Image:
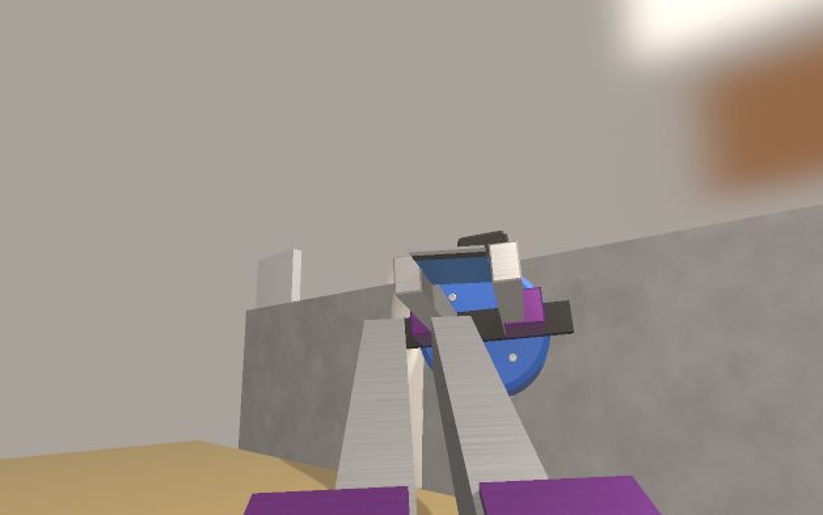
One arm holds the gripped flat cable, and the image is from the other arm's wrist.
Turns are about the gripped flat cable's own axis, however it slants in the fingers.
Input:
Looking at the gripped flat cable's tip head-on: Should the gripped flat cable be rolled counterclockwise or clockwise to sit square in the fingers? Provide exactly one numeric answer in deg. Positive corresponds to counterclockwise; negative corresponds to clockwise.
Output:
+5
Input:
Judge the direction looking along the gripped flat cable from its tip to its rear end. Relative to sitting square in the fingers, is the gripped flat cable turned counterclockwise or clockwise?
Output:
clockwise
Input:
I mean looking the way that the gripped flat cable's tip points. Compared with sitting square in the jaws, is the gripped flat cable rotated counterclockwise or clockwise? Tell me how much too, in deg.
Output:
5° counterclockwise
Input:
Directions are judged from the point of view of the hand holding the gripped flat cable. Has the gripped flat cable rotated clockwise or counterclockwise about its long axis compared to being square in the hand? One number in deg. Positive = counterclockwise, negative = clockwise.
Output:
+5
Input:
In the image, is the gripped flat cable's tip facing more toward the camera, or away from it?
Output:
toward
